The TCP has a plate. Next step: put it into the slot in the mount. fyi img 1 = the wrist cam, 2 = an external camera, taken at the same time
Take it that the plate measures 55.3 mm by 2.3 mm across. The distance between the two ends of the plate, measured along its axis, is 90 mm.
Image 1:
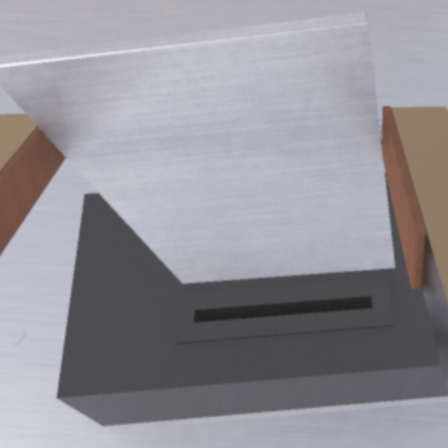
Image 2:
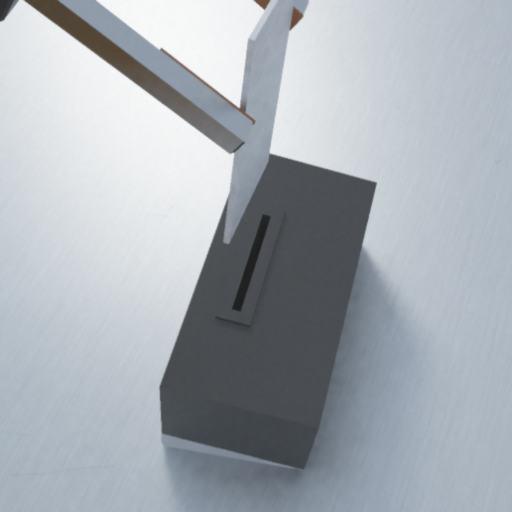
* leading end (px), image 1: (286, 271)
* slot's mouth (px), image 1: (283, 309)
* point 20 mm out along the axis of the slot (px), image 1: (280, 286)
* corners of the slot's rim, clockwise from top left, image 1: (194, 309), (371, 295), (372, 308), (193, 322)
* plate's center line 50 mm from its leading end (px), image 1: (239, 177)
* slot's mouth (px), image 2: (252, 261)
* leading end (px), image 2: (246, 200)
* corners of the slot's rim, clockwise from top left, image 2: (262, 214), (271, 216), (240, 311), (231, 309)
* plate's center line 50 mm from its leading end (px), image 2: (261, 98)
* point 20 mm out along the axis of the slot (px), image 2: (255, 234)
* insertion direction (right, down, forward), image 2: [-0.17, 0.48, 0.86]
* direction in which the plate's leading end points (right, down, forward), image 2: [-0.19, 0.59, 0.78]
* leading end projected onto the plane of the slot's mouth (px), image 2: (240, 262)
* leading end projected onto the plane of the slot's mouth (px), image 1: (292, 324)
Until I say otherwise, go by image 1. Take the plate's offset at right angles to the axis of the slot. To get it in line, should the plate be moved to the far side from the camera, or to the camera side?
To the far side from the camera, 5 mm.
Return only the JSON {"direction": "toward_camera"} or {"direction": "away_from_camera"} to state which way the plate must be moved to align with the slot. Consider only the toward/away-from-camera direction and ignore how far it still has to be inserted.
{"direction": "away_from_camera"}
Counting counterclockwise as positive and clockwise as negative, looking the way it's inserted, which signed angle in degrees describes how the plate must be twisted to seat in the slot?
3°
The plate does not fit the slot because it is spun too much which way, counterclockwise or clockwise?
clockwise
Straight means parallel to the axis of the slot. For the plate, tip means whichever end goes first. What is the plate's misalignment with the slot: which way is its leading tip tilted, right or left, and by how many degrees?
Right, 8 degrees
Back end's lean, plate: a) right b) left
b
